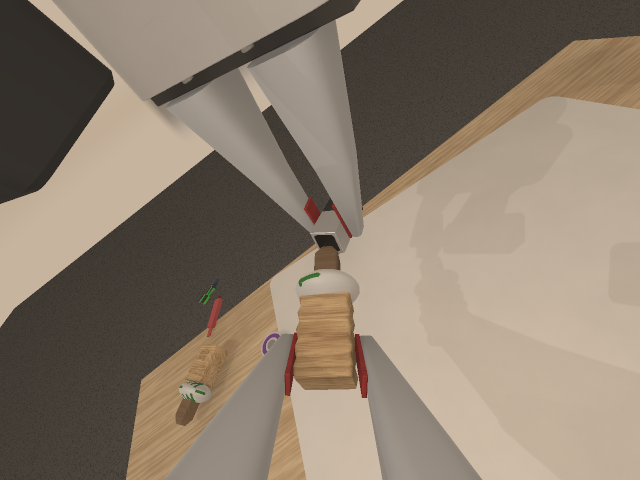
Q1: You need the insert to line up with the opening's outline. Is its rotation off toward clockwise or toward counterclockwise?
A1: It's off toward clockwise.
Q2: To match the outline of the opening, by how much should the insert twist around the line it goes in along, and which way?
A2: Anticlockwise, 11°.
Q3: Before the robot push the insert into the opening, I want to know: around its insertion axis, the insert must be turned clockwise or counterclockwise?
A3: Counterclockwise
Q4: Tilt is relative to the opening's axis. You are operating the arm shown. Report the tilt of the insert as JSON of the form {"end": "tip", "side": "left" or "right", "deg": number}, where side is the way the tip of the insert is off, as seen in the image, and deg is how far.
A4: {"end": "tip", "side": "left", "deg": 19}
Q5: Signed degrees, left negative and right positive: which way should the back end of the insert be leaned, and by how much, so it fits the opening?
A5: -19°
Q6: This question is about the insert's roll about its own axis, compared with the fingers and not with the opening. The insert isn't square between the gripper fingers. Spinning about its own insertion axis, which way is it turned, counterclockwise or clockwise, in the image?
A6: counterclockwise
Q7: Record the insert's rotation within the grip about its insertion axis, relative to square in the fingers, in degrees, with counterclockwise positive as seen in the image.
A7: +11°
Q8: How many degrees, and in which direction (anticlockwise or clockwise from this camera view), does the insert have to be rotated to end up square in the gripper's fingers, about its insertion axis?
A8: 11°, clockwise
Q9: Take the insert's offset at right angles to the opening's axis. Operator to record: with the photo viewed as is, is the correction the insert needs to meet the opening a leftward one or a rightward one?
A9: Leftward
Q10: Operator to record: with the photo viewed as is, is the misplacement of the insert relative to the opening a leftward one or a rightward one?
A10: Rightward
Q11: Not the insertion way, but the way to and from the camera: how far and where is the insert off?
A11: 2.6 mm too far from the camera
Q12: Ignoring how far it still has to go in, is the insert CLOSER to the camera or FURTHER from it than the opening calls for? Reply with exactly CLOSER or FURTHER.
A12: FURTHER
